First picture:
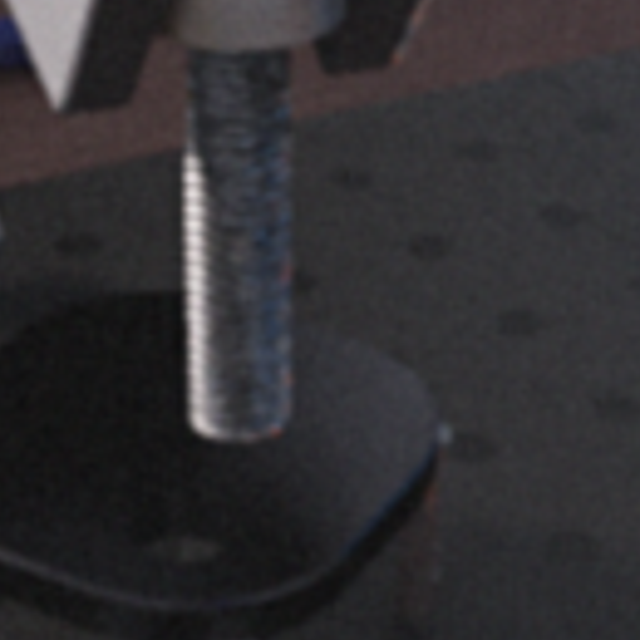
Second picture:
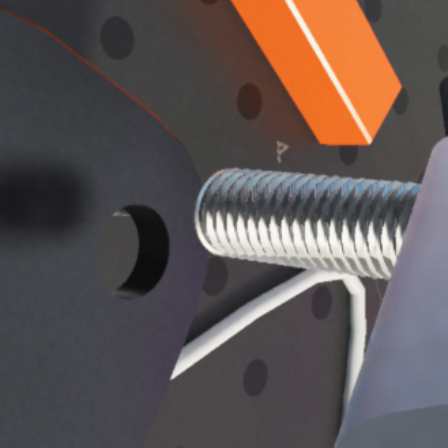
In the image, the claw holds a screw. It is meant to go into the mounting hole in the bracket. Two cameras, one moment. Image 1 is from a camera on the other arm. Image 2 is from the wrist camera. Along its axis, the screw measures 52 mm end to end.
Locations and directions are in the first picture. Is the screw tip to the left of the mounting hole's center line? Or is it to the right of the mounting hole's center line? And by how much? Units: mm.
right, 5 mm
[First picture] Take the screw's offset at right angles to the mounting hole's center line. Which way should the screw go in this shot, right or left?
It should go left.
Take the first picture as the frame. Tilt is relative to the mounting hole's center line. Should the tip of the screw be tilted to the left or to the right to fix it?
The tip should be tilted to the left.
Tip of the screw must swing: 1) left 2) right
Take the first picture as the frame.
1
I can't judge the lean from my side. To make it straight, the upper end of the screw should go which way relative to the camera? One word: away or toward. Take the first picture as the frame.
toward
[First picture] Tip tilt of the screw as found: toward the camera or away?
As found, the tip is tilted 3° toward the camera.
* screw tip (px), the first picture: [240, 417]
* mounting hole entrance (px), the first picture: [183, 526]
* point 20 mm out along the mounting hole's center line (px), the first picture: [186, 362]
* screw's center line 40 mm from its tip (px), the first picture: [238, 42]
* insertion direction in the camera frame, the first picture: [-0.02, 0.78, 0.63]
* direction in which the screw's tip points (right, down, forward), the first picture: [0.01, 0.81, 0.59]
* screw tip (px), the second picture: [224, 211]
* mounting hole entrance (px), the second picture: [134, 251]
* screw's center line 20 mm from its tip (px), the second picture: [364, 227]
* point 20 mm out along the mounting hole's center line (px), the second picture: [261, 263]
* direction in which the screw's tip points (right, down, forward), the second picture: [-0.80, -0.02, 0.60]
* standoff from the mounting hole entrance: 14 mm
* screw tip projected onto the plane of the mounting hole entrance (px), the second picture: [138, 206]
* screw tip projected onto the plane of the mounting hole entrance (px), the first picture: [236, 530]
